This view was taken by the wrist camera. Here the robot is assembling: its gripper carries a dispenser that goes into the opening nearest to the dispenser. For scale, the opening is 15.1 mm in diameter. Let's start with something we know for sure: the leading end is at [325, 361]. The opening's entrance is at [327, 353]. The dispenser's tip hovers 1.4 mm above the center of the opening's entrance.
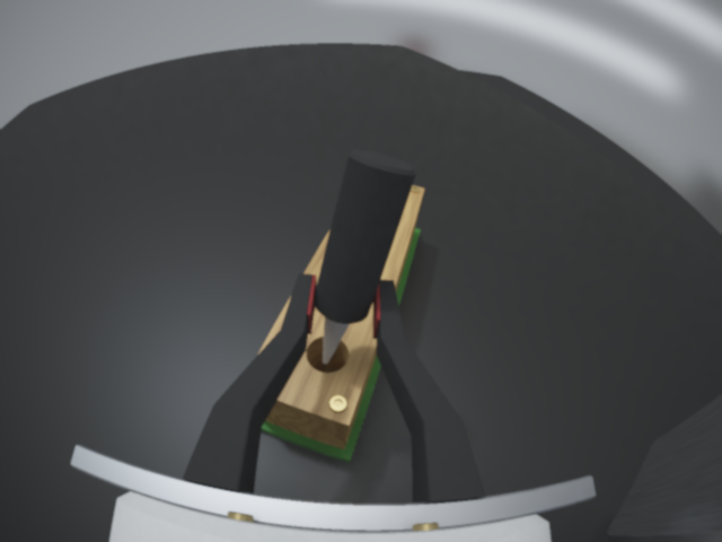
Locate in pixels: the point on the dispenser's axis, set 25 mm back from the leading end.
[341, 304]
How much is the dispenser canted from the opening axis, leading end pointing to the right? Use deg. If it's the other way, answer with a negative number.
-11
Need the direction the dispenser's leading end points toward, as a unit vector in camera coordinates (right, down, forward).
[-0.26, 0.84, 0.48]
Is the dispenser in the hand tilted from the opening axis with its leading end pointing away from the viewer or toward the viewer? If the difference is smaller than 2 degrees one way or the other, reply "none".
toward
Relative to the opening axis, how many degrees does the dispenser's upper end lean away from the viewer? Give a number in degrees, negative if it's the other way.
16
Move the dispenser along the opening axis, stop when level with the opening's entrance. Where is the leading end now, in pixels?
[325, 363]
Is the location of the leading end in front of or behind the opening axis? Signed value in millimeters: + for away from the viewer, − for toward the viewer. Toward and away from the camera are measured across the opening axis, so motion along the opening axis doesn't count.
-4.0
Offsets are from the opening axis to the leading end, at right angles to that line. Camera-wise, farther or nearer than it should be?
Nearer
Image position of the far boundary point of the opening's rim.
[327, 335]
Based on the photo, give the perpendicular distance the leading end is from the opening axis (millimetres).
4.0
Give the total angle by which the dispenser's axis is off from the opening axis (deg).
19
